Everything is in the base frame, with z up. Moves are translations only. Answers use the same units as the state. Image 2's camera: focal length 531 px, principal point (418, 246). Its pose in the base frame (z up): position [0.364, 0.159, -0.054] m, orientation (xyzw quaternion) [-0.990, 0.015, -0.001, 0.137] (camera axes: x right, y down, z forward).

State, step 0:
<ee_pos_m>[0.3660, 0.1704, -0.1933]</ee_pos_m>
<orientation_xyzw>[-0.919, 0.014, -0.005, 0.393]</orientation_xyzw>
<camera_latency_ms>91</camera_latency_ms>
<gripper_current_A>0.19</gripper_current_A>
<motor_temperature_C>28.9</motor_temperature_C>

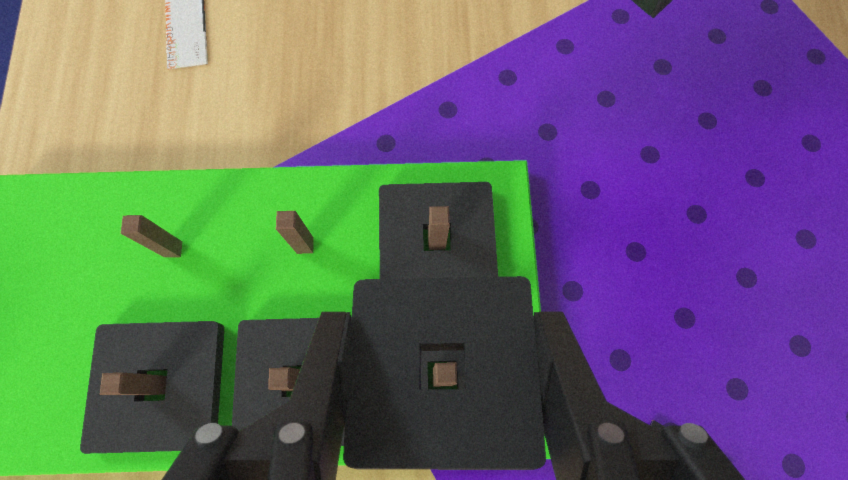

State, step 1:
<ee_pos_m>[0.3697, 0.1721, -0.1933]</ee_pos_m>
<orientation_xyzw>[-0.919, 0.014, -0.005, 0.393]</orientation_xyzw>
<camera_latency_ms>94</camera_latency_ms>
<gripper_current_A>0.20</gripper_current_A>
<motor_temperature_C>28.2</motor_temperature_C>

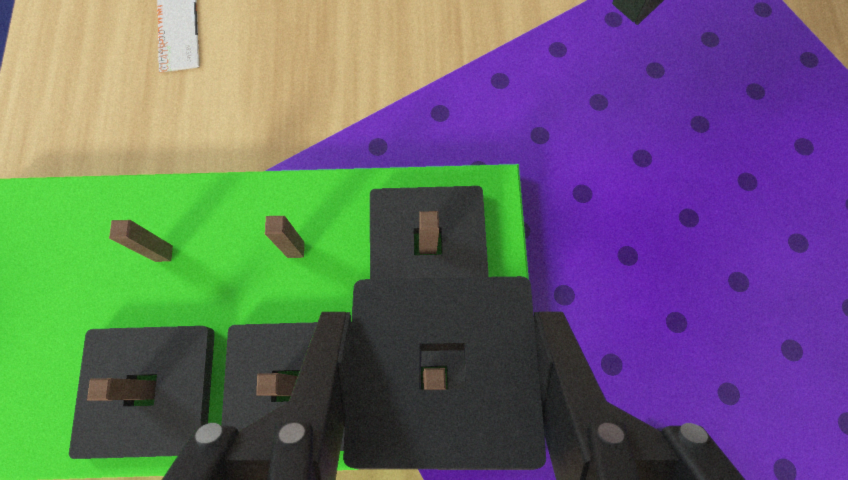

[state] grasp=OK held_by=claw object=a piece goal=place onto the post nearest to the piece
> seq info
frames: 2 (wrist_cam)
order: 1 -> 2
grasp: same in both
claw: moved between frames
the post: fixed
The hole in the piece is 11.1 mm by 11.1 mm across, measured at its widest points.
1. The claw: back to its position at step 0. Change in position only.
[-0.0037, -0.0017, 0.0000]
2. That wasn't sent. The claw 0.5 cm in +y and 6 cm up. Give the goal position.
[0.3697, 0.1771, -0.1333]
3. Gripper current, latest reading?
0.20 A
